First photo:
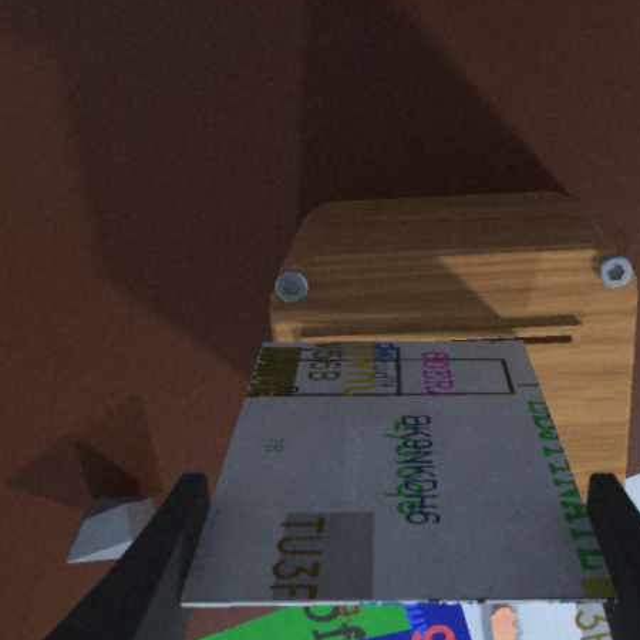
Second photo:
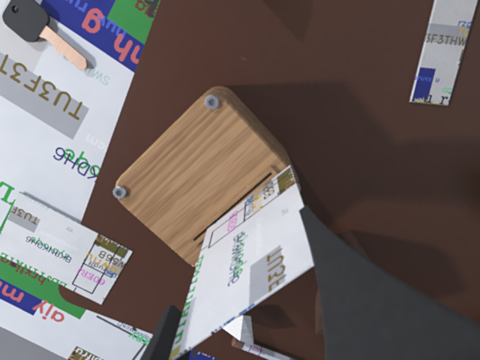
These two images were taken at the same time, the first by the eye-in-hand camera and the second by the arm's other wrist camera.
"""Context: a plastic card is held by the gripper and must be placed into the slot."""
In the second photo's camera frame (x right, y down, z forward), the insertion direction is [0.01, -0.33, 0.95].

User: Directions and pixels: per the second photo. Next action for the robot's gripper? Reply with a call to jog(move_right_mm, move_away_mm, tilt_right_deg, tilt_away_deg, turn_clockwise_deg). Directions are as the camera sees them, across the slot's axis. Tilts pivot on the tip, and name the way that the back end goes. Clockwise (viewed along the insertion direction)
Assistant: jog(-8.0, 6.1, 2, 1, -3)
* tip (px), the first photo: (393, 343)
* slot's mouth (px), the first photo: (441, 344)
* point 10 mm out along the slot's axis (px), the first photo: (443, 361)
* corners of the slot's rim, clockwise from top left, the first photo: (314, 346), (567, 335), (567, 342), (315, 353)
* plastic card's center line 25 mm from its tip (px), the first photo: (394, 393)
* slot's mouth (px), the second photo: (231, 208)
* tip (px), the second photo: (247, 198)
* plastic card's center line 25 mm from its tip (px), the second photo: (246, 219)
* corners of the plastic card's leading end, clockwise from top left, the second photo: (209, 227), (287, 166), (288, 168), (210, 228)
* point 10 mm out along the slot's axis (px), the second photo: (230, 216)
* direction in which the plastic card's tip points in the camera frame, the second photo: [0.04, -0.31, 0.95]
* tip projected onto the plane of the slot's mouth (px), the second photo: (247, 197)
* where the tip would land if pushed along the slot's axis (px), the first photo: (393, 340)
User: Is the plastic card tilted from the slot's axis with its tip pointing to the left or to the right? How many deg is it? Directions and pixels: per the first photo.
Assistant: left, 1 deg
